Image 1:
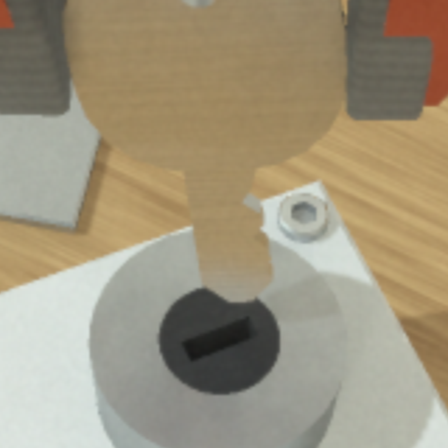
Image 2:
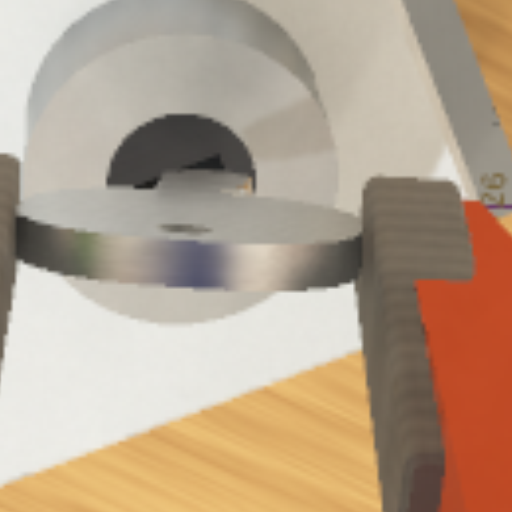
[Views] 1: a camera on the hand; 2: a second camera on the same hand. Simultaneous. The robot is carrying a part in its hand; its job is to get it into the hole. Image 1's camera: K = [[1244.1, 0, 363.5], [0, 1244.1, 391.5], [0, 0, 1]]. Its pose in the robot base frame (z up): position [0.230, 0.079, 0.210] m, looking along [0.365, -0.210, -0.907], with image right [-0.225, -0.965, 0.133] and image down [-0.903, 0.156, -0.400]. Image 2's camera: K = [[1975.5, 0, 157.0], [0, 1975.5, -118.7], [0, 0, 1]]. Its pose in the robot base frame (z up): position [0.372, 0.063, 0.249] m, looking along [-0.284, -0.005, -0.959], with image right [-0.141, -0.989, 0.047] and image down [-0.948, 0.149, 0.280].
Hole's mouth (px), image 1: (220, 339)
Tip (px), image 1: (241, 294)
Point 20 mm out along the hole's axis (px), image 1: (225, 252)
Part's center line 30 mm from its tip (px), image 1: (210, 67)
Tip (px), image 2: (210, 182)
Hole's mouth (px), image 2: (181, 182)
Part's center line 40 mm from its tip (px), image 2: (182, 253)
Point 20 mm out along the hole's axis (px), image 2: (195, 283)
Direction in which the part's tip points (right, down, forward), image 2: [0.08, 0.03, 1.00]
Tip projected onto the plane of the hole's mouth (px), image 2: (206, 156)
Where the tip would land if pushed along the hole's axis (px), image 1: (239, 318)
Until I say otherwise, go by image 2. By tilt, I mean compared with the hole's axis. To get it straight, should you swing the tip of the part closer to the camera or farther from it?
closer
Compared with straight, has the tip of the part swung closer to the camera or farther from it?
farther
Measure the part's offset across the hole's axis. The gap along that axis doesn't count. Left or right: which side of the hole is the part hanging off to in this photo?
right
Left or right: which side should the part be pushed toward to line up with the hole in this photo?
left
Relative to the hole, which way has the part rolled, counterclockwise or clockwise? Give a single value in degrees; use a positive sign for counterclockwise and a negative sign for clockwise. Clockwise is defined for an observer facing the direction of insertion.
-25
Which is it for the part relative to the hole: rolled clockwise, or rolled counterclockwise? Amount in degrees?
Clockwise, 25°
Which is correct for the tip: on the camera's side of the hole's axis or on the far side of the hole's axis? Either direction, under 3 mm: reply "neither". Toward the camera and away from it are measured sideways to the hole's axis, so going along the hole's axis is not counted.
neither
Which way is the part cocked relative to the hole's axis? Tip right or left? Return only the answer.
Right
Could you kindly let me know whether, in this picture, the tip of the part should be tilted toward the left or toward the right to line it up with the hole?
The tip should be tilted toward the left.
